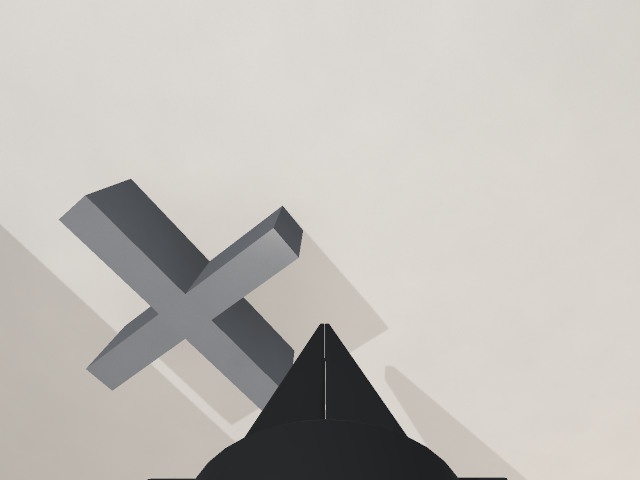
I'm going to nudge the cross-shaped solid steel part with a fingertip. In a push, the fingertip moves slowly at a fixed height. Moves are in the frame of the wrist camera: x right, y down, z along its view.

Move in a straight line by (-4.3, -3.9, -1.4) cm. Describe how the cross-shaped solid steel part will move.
It slides, and turns counterclockwise by about 25° (seen from above).
